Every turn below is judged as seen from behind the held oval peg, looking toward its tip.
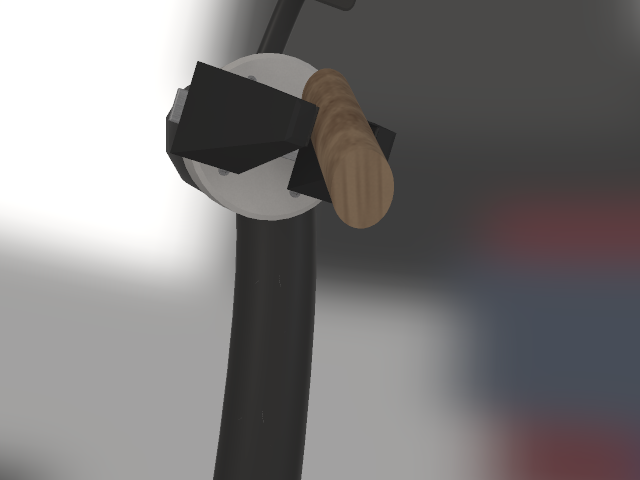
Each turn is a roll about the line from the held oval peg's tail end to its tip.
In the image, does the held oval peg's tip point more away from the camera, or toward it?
Toward

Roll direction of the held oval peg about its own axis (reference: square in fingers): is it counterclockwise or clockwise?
Clockwise
